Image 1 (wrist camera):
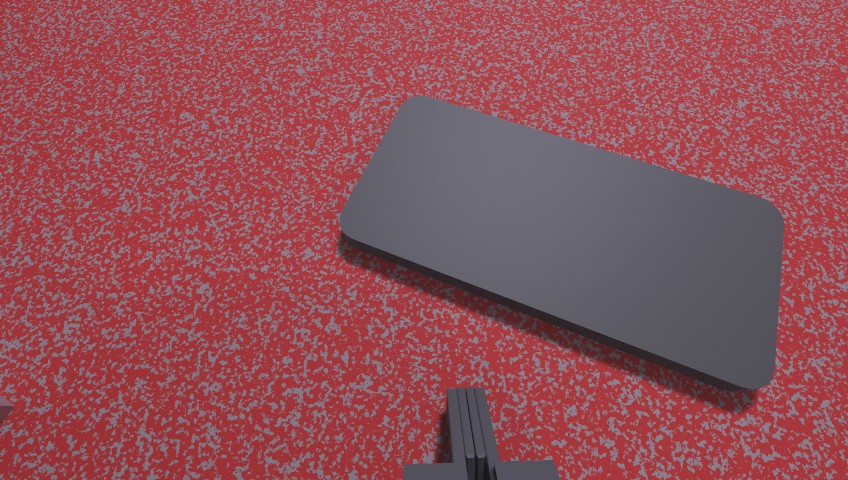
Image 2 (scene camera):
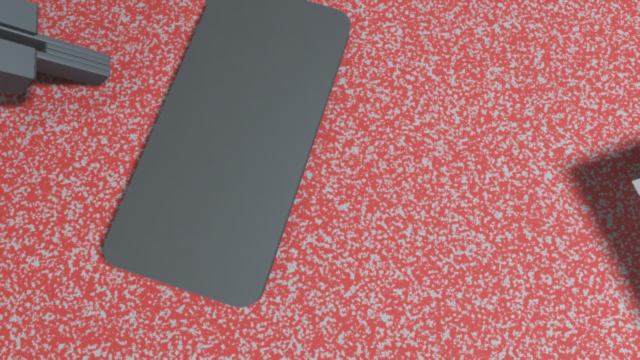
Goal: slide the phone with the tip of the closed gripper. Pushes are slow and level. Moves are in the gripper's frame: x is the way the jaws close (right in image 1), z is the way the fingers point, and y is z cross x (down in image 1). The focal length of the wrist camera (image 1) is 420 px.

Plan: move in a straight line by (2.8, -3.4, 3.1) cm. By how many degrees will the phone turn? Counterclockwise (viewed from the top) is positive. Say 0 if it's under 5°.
0

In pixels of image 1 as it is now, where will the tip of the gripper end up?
(538, 256)

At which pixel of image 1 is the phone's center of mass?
(555, 223)

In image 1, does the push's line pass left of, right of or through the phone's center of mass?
Through it

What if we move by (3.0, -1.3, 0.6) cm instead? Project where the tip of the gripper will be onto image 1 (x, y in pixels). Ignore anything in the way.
(563, 351)

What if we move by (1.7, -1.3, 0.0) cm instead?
(523, 365)
